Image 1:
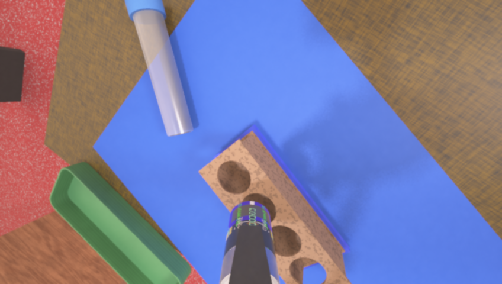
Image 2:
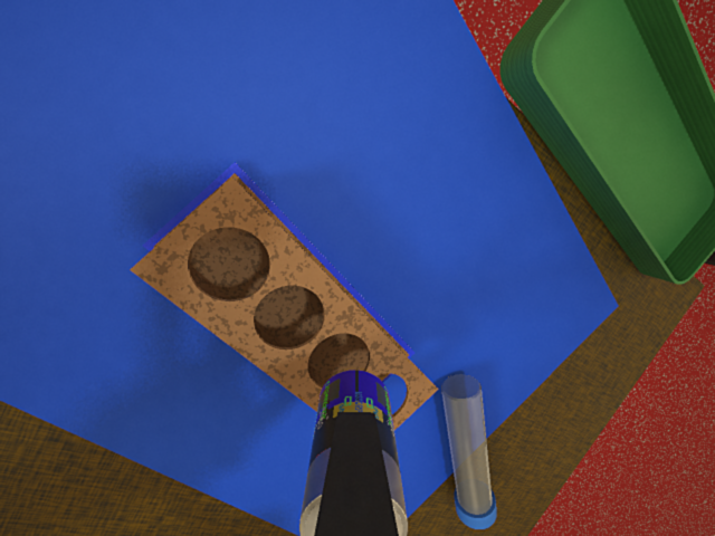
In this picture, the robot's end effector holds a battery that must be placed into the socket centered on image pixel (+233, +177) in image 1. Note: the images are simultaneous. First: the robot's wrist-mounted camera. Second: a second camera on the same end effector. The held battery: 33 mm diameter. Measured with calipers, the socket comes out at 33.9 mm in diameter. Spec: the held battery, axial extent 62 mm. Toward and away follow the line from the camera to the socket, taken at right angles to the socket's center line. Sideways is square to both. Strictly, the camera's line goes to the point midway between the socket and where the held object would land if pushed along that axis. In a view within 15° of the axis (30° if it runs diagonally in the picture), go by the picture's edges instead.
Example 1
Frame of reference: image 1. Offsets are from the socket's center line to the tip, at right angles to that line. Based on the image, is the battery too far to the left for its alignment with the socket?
No
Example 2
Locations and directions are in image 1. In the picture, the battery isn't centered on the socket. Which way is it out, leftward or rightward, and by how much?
Rightward, 31 mm
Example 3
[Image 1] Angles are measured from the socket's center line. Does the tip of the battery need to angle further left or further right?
Further right
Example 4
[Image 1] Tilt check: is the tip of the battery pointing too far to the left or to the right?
left
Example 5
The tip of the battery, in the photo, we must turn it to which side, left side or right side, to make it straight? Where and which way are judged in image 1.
right
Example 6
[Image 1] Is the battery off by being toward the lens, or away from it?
Away from the lens, 8 mm.
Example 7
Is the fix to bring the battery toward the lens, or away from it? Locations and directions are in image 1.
Toward the lens, 8 mm.
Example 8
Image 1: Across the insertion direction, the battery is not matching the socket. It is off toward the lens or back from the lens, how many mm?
Back from the lens, 8 mm.
